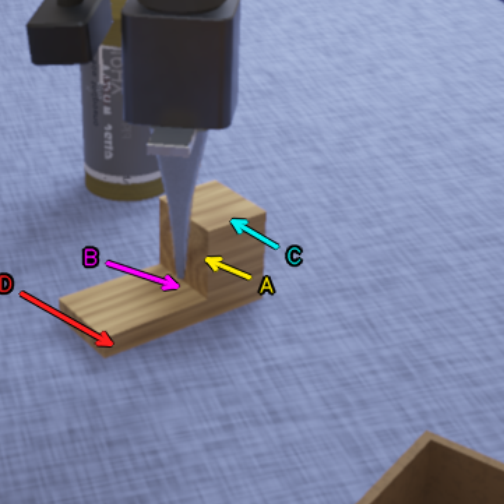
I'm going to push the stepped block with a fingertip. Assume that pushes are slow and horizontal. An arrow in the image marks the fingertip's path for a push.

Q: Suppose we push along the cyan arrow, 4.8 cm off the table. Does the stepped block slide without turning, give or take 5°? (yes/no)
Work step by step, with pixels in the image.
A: The push goes from [276, 246] to [233, 221].
In the image, it goes mostly left.
The center of mass is at [189, 265]. Projected to the push's height, it's at [189, 230].
The push's line passes above the center of mass.
Pushing left, above the center of mass, turns it counterclockwise.
Answer: no
